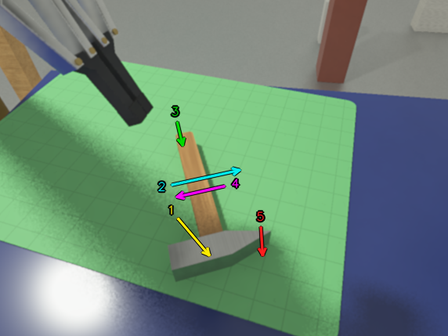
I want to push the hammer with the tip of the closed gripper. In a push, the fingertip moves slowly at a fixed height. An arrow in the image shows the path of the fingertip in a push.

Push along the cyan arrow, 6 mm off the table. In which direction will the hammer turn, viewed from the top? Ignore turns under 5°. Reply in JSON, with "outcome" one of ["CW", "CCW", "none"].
{"outcome": "CW"}

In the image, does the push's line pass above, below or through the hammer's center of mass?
Above it

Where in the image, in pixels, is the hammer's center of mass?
[210, 244]

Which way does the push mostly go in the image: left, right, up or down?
right

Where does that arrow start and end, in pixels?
From [172, 184] to [239, 170]
